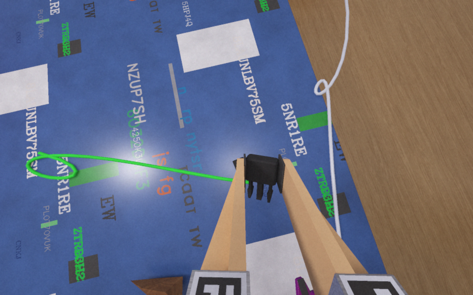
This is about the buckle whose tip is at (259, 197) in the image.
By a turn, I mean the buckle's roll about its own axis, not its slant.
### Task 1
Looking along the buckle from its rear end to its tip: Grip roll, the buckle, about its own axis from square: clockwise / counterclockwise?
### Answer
clockwise
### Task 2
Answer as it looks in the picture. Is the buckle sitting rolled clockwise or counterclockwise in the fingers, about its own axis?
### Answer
clockwise
